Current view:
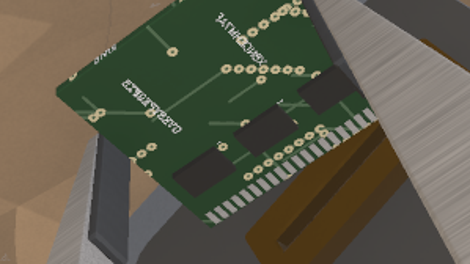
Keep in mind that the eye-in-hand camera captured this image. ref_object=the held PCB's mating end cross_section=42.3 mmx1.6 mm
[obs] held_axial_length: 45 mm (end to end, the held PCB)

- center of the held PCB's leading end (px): [299, 166]
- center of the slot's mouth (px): [355, 158]
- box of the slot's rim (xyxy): [275, 70, 436, 250]
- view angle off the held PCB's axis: 41 degrees
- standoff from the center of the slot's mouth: 5.4 mm
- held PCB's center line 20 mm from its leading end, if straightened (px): [244, 126]
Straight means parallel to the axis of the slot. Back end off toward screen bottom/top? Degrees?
Toward screen top, 11°
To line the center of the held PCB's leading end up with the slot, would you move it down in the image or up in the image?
up
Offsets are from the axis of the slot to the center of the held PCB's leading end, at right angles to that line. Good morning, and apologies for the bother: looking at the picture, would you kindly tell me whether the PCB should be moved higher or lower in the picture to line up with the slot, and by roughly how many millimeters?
Higher, by 1.0 mm
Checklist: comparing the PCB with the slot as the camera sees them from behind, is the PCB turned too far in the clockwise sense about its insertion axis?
Yes
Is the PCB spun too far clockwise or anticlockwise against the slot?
clockwise
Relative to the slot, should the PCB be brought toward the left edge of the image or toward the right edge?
It should be brought toward the right edge.
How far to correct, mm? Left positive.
-9.2 mm
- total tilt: 11 degrees
